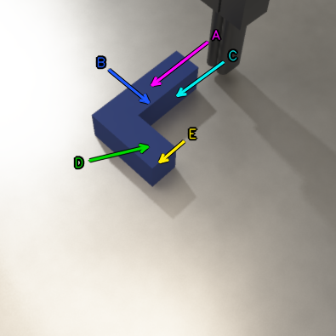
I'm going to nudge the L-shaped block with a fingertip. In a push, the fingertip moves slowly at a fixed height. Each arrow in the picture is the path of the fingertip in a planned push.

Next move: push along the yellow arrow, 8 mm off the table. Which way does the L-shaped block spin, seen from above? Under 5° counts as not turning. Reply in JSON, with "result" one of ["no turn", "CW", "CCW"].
{"result": "CW"}
